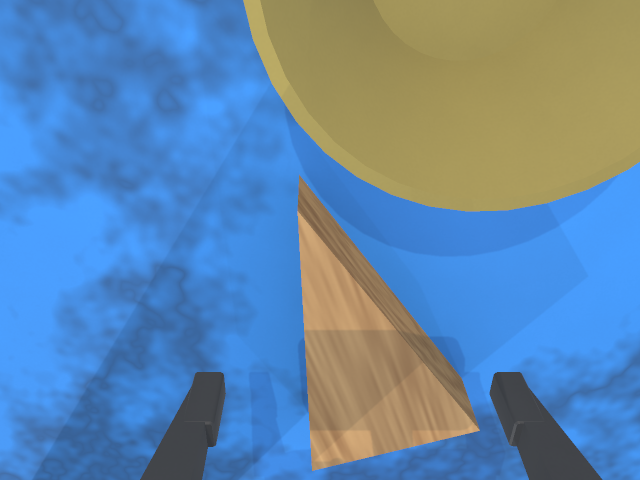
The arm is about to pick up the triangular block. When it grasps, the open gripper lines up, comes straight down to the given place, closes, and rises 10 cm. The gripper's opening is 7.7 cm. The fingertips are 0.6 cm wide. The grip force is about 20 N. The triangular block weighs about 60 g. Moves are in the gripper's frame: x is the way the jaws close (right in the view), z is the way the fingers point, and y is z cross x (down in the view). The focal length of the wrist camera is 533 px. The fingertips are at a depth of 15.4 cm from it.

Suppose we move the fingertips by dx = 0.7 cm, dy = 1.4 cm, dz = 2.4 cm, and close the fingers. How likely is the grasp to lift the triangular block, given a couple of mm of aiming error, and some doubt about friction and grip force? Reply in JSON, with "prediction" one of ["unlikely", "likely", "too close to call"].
{"prediction": "too close to call"}
